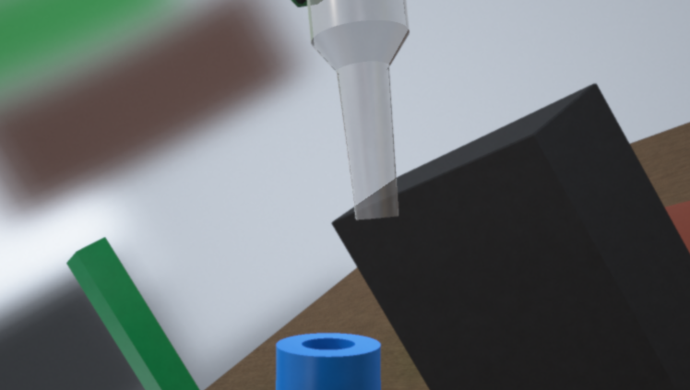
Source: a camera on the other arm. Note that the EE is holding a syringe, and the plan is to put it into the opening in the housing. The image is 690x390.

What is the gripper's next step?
Swing the syringe's rear end 5.3° right, pivoting on its tip. Shift the syringe 5 mm left and 4 mm farther from the camera. Then guide it straight in.
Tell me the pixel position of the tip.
(377, 217)
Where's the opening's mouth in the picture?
(328, 343)
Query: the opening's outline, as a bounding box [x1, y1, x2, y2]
[301, 338, 355, 350]
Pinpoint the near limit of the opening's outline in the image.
(327, 350)
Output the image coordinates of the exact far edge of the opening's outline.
(329, 338)
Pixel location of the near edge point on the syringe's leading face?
(378, 218)
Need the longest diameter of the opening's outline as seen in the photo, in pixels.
54 px
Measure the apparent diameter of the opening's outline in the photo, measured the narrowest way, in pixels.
12 px
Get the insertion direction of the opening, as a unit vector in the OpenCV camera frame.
[0.00, 1.00, -0.05]
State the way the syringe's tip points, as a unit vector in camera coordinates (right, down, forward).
[0.09, 1.00, -0.03]
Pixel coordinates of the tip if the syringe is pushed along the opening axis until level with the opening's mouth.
(377, 354)
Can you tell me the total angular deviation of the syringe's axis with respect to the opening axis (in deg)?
5.5°
